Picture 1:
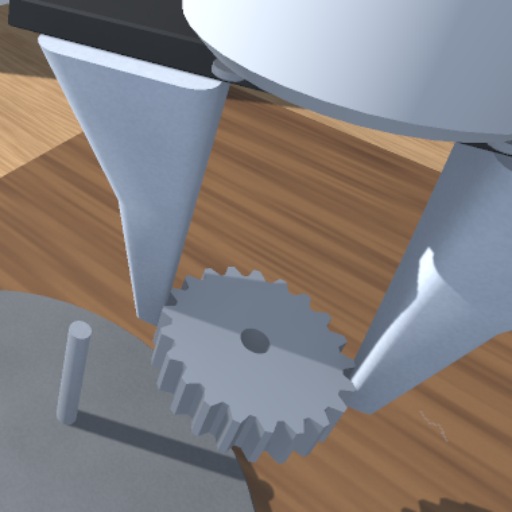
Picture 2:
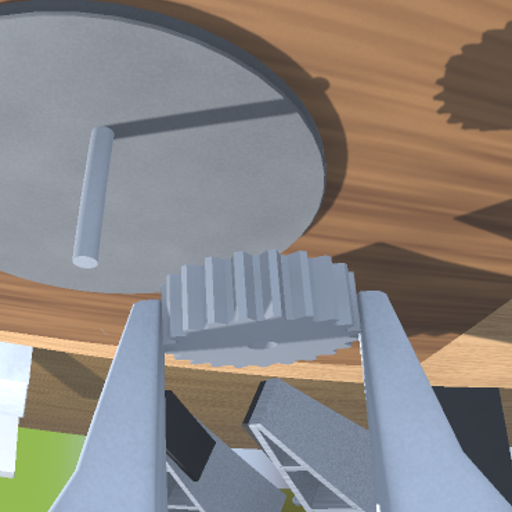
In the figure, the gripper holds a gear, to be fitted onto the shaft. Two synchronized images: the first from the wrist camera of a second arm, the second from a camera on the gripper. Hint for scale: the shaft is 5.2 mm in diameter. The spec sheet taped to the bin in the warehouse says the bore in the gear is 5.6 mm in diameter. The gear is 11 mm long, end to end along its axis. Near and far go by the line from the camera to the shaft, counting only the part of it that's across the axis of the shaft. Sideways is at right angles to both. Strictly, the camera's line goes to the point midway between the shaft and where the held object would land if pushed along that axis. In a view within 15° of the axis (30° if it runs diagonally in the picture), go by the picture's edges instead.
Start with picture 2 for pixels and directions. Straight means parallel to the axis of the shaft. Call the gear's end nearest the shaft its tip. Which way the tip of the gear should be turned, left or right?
It should be turned to the right.
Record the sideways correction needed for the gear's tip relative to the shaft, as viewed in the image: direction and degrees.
Right, 3°
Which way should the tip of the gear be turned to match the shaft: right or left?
Right
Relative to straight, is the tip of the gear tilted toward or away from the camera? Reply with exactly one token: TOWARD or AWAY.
TOWARD
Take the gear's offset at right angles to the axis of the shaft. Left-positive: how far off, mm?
-34 mm
